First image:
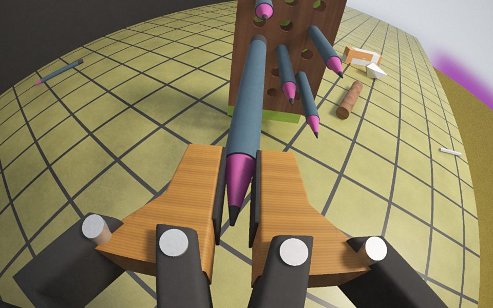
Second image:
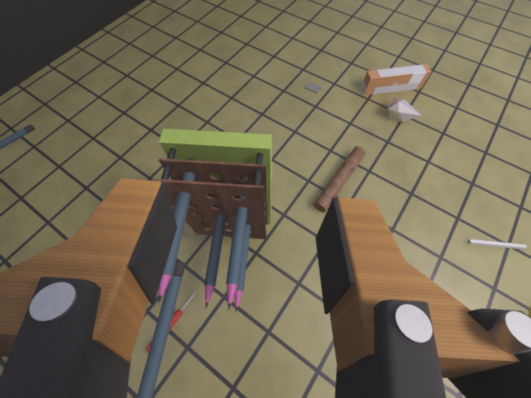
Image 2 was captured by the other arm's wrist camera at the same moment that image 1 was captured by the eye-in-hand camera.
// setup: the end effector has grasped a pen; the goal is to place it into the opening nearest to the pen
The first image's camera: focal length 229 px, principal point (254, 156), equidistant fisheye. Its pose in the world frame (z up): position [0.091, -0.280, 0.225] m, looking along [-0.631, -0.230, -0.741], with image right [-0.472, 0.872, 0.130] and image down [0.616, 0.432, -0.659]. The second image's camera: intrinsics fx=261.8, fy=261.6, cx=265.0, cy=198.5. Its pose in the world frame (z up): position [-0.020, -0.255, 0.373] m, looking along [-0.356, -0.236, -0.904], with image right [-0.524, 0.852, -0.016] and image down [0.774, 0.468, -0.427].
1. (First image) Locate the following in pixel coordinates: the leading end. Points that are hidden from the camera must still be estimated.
(258, 41)
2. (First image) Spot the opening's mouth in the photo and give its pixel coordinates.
(259, 21)
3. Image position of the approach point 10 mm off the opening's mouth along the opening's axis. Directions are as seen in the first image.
(259, 25)
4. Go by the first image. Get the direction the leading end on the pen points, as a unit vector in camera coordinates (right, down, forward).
[0.07, -0.74, 0.67]
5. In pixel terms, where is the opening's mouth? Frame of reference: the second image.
(192, 205)
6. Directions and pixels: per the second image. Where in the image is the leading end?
(179, 262)
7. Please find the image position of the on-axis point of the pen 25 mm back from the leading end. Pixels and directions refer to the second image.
(170, 298)
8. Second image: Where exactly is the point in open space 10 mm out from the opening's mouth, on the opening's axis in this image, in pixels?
(189, 217)
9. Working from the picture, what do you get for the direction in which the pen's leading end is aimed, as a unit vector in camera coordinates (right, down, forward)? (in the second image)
[0.12, -0.90, 0.42]
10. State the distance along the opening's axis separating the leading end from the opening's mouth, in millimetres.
44.7
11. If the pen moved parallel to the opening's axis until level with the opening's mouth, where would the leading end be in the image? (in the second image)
(192, 205)
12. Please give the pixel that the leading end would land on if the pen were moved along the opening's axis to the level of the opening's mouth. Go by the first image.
(259, 21)
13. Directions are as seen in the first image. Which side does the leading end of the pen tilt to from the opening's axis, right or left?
right
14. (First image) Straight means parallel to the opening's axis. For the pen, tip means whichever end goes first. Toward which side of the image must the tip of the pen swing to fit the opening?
Left
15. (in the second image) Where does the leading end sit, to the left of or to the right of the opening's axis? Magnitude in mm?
0.1 mm right
